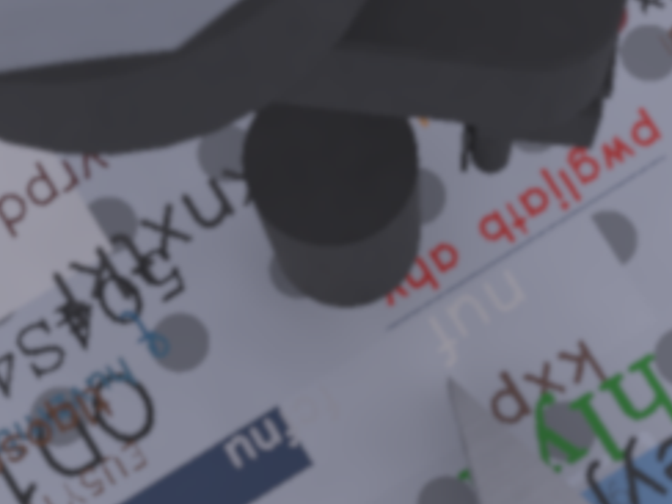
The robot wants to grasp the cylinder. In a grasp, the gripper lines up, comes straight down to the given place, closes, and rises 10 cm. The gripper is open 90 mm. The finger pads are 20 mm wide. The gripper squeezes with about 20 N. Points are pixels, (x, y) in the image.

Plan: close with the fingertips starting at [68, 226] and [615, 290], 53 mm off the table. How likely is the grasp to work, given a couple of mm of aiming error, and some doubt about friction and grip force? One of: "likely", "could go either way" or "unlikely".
could go either way
